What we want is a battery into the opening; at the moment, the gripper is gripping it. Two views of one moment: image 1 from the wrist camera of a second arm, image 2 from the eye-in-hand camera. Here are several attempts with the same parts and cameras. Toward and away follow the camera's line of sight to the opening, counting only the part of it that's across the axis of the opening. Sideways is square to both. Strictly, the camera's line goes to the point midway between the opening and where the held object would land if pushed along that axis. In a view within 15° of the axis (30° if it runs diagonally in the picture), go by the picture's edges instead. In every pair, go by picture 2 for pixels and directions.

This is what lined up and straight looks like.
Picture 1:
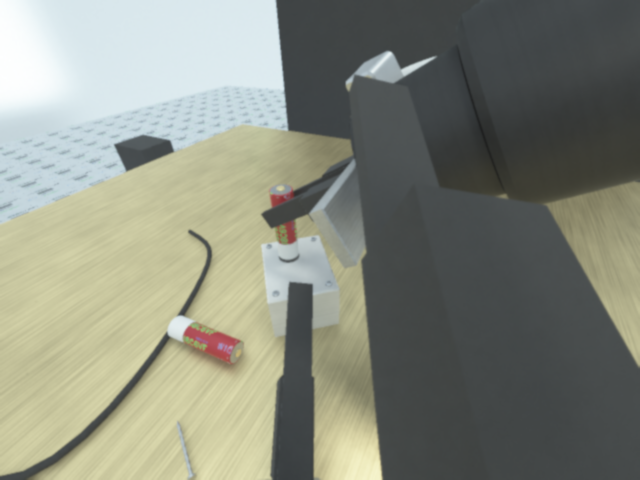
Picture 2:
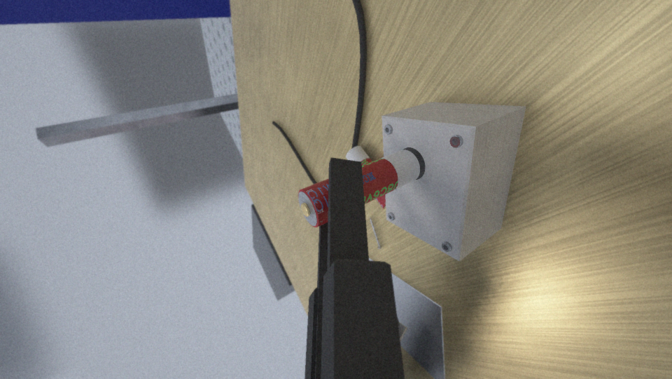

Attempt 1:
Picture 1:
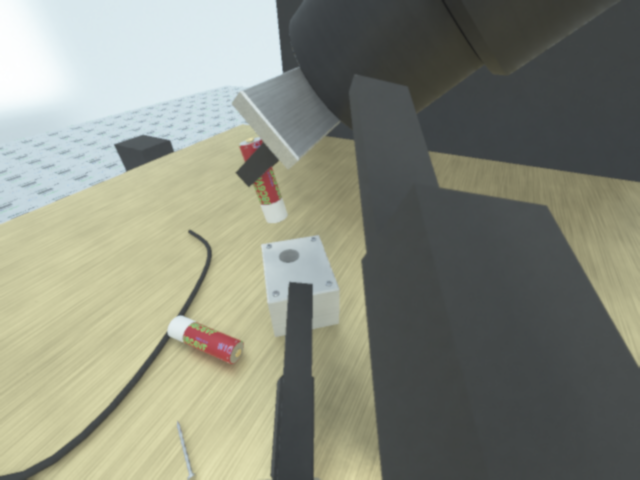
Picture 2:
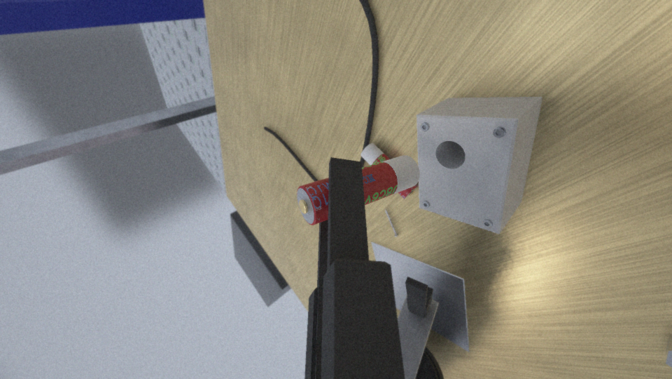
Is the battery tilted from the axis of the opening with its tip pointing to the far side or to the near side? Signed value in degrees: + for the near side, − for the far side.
1
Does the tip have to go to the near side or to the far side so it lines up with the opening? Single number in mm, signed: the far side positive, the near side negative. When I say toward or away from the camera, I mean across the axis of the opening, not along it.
-0.4
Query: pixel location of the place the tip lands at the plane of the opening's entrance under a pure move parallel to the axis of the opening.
(441, 146)

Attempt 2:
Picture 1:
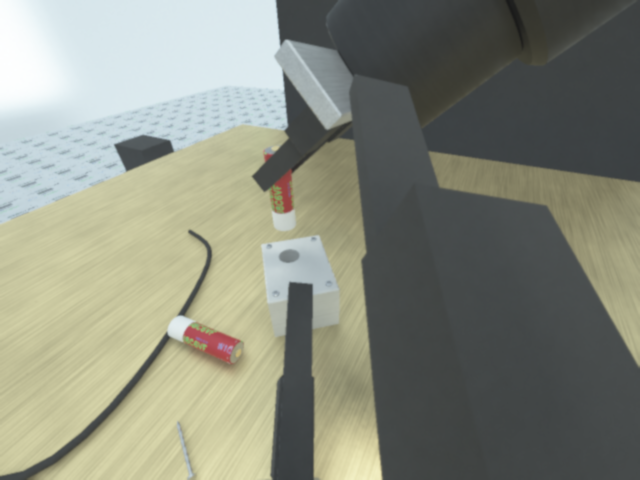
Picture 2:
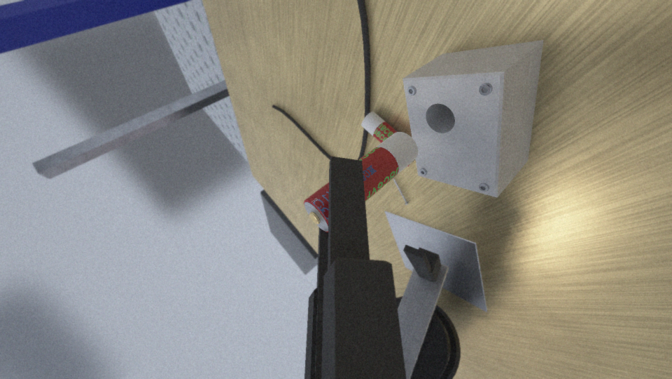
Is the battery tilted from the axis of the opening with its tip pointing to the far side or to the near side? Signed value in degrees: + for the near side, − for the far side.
0
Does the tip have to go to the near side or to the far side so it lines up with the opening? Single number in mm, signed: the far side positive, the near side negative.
-0.1
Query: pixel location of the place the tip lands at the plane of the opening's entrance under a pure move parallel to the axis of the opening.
(439, 118)
